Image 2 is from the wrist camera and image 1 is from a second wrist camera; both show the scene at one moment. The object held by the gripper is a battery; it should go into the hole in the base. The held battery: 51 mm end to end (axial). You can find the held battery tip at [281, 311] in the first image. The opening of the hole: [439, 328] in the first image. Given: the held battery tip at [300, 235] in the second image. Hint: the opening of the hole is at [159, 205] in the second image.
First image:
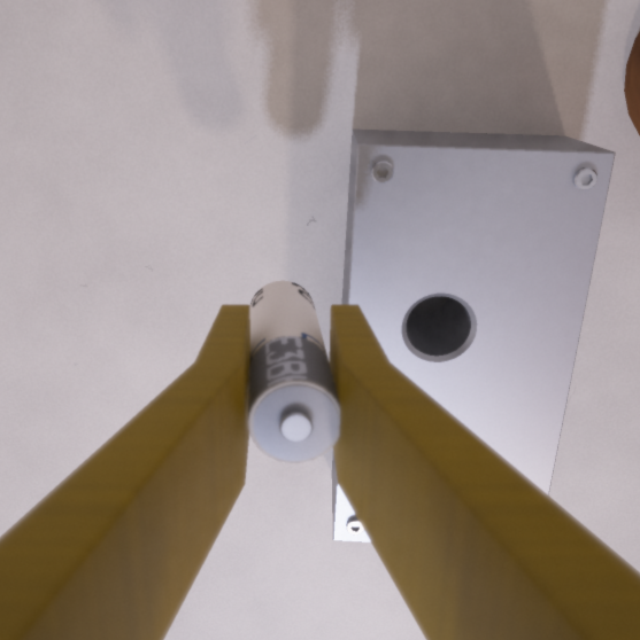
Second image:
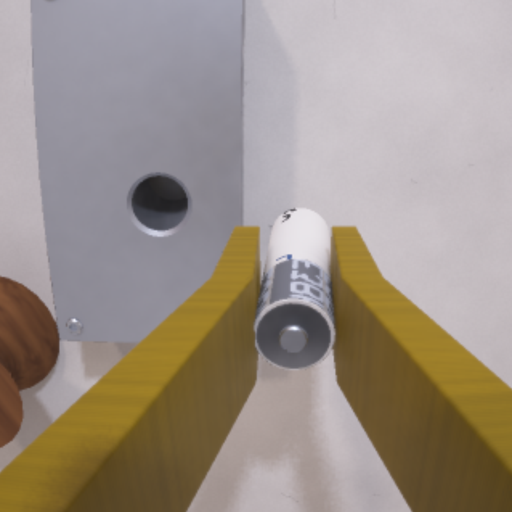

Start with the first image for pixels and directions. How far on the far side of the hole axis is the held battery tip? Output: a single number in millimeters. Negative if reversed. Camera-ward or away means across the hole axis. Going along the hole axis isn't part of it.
-12.3
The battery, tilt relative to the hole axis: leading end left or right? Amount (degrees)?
6° left
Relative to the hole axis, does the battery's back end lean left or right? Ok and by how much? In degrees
6° right
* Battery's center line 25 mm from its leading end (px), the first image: [287, 357]
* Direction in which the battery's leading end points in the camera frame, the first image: [-0.04, -0.35, 0.94]
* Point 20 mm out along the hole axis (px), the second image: [146, 231]
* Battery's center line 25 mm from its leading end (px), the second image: [297, 277]
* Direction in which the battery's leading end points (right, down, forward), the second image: [0.04, -0.35, 0.94]
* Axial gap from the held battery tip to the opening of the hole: 7.7 mm
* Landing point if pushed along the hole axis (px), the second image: [297, 225]
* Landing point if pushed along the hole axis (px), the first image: [283, 299]
